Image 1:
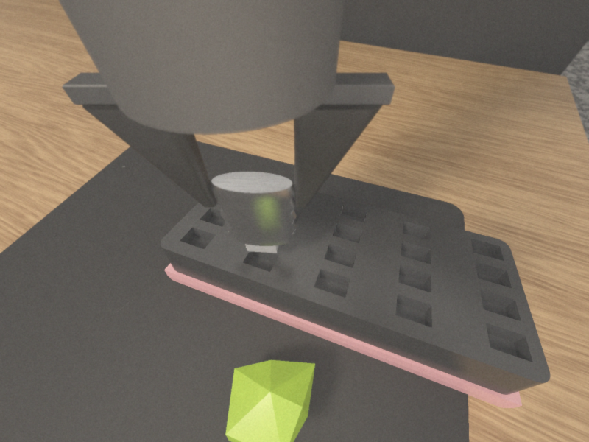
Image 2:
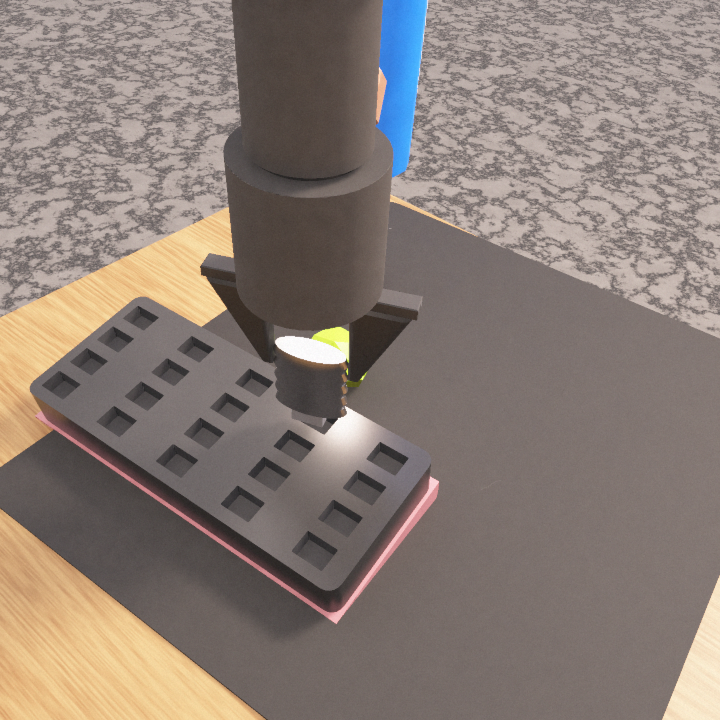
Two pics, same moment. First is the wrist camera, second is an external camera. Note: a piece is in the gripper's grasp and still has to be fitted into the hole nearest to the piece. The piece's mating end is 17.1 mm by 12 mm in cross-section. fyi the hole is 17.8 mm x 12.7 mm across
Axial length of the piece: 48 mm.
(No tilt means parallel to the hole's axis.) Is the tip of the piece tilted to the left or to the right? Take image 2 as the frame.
The tip is tilted to the left.

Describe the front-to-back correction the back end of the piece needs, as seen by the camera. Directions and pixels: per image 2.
Leaning toward the camera

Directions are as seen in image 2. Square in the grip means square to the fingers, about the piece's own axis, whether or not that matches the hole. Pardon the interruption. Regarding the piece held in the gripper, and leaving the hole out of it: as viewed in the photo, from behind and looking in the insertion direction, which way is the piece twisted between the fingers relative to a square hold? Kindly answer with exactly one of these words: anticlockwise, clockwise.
clockwise

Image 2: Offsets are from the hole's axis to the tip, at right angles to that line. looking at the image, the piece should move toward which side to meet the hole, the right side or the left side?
the right side

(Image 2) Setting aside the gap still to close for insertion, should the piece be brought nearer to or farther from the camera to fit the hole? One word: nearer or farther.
farther

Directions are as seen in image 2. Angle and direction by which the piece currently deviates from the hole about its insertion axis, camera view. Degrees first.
16° counterclockwise

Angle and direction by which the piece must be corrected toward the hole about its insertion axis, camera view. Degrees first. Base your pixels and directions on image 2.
16° clockwise

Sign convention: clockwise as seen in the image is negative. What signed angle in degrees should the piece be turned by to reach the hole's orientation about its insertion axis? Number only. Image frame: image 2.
-16
